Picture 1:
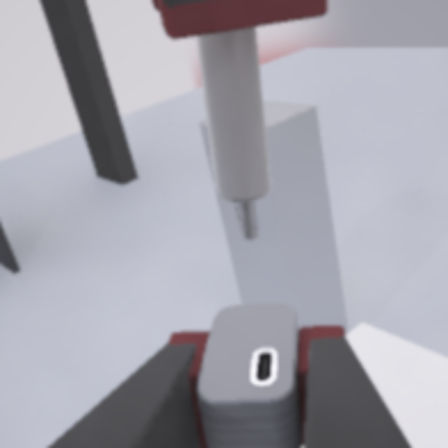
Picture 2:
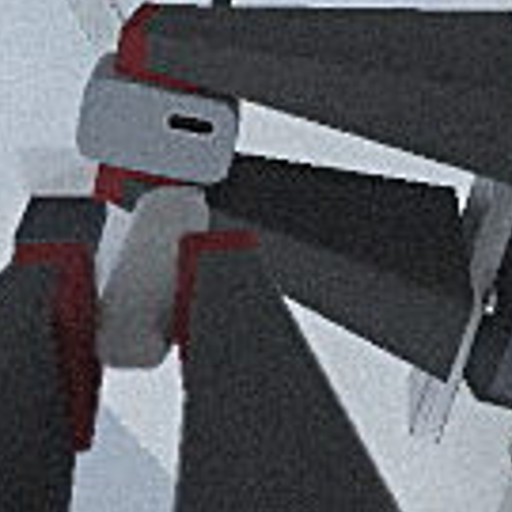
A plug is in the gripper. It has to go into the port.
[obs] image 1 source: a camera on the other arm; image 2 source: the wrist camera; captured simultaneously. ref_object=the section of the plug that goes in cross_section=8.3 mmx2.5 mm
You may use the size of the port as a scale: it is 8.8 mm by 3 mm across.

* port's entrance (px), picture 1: [264, 366]
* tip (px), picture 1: [247, 230]
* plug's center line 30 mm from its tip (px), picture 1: [225, 37]
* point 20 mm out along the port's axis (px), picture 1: [252, 272]
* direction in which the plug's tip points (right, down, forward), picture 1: [0.09, 0.91, 0.40]
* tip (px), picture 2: [178, 192]
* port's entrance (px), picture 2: [190, 124]
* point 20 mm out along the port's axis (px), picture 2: [182, 171]
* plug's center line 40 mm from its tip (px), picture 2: [134, 334]
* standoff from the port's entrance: 27.9 mm
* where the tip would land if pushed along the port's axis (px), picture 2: [191, 124]
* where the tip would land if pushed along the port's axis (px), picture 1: [264, 366]

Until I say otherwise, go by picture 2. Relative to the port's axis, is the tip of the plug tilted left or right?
right

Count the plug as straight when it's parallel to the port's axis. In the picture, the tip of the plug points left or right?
right

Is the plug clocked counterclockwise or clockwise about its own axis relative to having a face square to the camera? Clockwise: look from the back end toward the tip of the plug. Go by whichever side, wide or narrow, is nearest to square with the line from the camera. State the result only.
counterclockwise

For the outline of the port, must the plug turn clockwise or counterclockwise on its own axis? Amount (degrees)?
clockwise, 16°

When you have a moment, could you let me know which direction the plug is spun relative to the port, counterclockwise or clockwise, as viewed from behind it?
Counterclockwise

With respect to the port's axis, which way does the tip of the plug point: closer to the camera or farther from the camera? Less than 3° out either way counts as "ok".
ok

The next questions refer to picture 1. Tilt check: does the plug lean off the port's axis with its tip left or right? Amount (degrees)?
left, 1°

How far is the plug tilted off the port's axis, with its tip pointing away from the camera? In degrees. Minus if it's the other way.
-3

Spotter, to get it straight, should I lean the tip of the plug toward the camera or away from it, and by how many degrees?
Away from the camera, 3°
